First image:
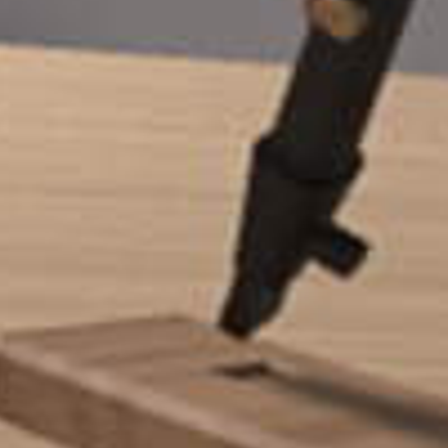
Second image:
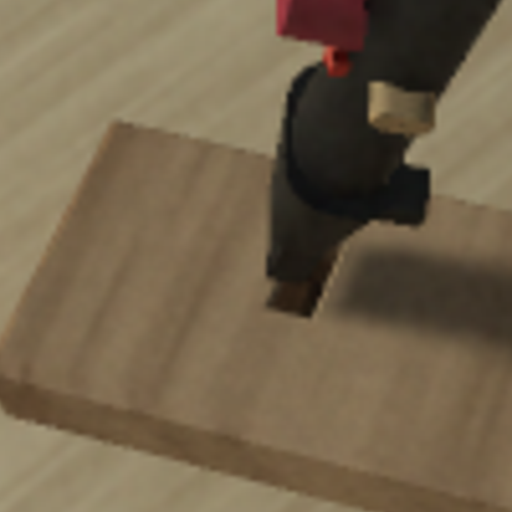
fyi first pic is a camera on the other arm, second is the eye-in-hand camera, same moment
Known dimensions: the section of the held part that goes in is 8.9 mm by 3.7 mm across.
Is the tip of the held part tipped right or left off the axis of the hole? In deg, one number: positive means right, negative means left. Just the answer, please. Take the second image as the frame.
-17
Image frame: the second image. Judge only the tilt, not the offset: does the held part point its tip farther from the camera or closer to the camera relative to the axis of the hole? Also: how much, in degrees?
20° farther
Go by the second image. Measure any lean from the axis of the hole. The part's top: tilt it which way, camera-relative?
Away from the camera.
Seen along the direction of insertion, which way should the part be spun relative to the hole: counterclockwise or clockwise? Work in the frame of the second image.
It should be spun clockwise.
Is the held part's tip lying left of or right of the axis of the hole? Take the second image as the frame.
Left
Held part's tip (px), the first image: (247, 321)
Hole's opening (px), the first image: (253, 370)
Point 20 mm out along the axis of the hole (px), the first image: (272, 199)
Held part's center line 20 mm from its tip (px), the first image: (300, 178)
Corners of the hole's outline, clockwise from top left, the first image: (211, 370), (268, 362), (295, 370), (238, 379)
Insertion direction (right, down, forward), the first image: [-0.09, 0.94, 0.33]
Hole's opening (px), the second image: (307, 273)
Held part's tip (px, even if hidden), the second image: (286, 240)
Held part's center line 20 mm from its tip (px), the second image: (335, 155)
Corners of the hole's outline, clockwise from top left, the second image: (302, 232), (343, 241), (311, 315), (270, 305)
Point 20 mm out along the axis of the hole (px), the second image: (280, 136)
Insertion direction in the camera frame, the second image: [0.04, 0.42, 0.91]
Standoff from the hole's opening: 0.0056 m
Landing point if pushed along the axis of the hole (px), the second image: (293, 276)
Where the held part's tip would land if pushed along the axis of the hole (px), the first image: (242, 368)
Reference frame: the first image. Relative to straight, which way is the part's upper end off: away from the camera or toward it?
Its upper end is off toward the camera.
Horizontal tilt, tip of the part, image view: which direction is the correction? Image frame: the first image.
Right
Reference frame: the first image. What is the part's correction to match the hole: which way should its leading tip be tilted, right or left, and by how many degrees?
Right, 12 degrees
